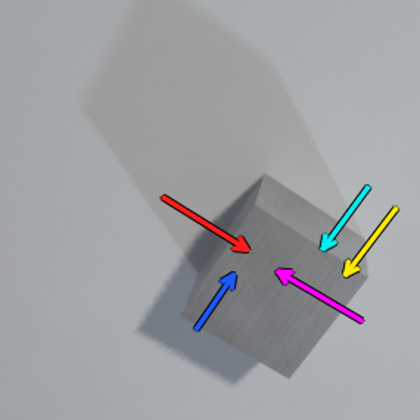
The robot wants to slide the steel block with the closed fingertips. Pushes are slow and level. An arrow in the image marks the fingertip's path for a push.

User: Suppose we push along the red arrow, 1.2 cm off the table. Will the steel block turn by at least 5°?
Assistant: No
